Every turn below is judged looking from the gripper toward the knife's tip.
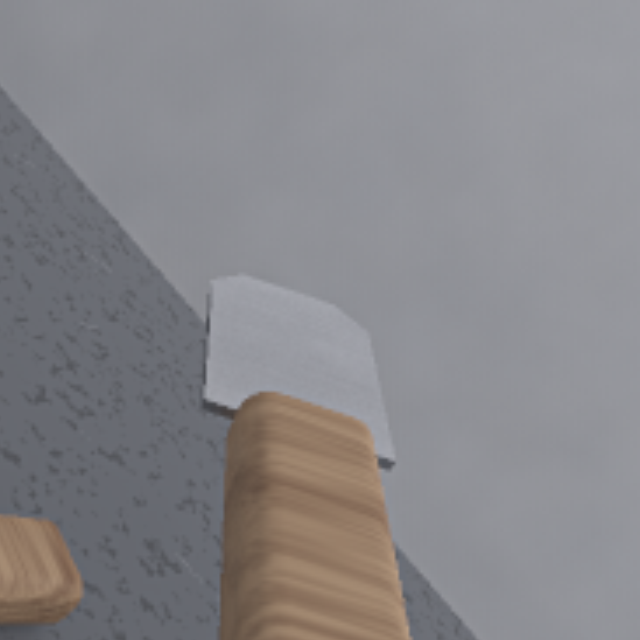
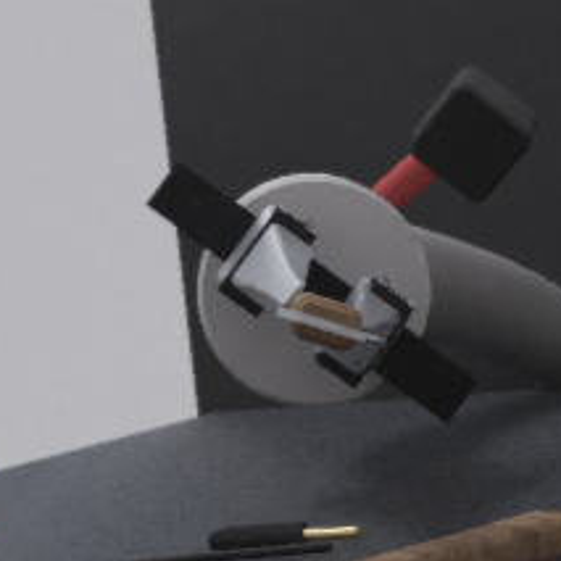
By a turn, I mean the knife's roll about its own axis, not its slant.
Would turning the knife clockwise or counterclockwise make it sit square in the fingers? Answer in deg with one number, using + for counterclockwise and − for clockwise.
18.9
